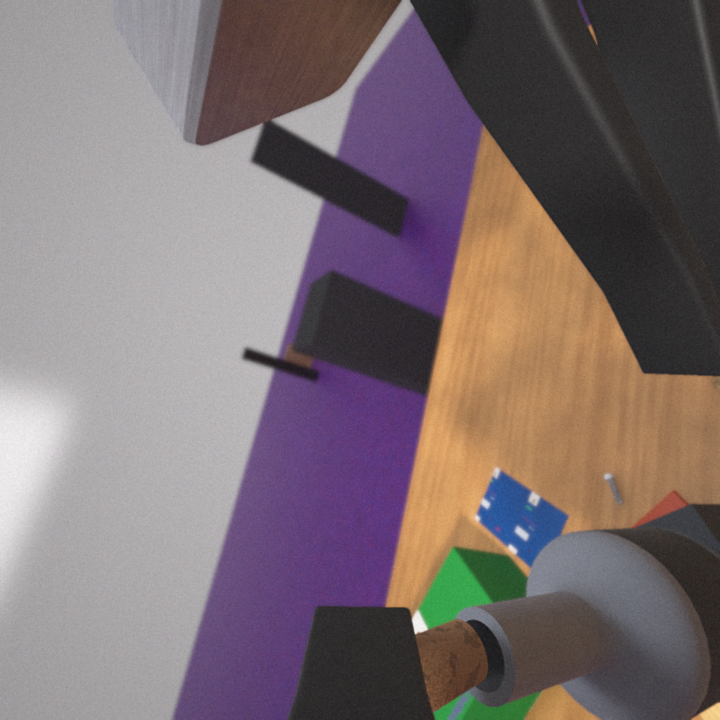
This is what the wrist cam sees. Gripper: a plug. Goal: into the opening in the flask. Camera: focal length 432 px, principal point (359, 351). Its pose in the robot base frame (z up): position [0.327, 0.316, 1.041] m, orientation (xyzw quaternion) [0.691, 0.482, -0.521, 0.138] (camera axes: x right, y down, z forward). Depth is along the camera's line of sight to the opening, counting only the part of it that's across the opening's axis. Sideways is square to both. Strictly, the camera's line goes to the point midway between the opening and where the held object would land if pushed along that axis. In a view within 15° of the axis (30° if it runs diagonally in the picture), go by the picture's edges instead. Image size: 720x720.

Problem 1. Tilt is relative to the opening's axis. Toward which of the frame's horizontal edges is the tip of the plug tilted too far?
Toward the top edge
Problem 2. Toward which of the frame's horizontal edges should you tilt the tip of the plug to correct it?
Toward the bottom edge
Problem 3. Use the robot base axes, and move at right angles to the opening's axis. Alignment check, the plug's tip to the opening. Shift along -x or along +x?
+x
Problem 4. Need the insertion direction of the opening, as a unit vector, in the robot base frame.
[-0.16, -0.03, -0.99]
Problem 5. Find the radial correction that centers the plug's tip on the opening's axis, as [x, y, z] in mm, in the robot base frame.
[1.7, -1.0, -0.2]
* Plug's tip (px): (466, 650)
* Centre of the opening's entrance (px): (479, 654)
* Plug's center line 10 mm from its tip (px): (436, 665)
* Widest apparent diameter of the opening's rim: 75 px
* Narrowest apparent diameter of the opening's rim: 43 px
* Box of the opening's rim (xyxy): [457, 619, 504, 692]
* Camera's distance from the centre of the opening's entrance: 13.7 cm
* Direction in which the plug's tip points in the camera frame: [0.84, 0.02, 0.54]
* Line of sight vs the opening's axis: 45°
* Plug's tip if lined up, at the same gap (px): (465, 658)
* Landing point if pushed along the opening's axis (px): (480, 646)
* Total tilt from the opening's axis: 10°
